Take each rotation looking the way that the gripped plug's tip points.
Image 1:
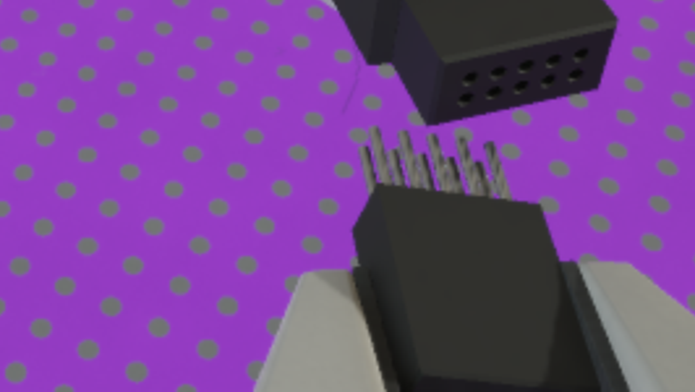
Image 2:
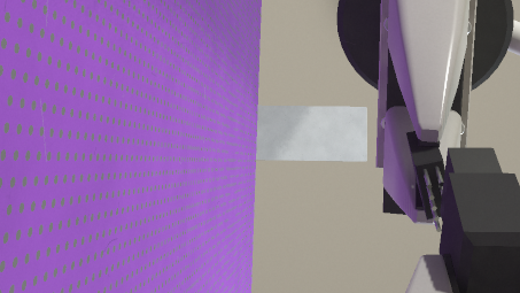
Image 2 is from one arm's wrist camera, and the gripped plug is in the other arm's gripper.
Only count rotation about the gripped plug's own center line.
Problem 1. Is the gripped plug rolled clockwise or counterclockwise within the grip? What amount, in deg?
Clockwise, 14°
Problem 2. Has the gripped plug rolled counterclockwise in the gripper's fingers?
No
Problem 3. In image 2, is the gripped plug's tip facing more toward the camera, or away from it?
Toward
